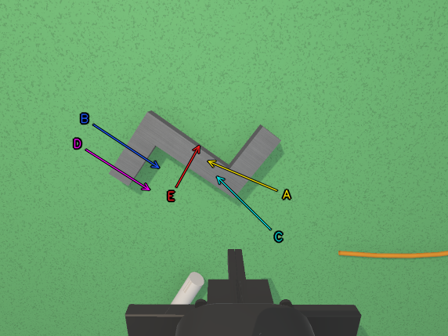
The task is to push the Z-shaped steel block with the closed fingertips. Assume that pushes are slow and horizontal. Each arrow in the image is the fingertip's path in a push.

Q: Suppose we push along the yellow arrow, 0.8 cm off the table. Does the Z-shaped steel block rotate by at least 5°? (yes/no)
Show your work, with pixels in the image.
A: The push goes from (276, 190) to (208, 161).
In the image, it goes mostly left.
The center of mass is at (193, 155).
The push's line passes through the center of mass.
Pushing left, through the center of mass, slides it with almost no turn.
Answer: no
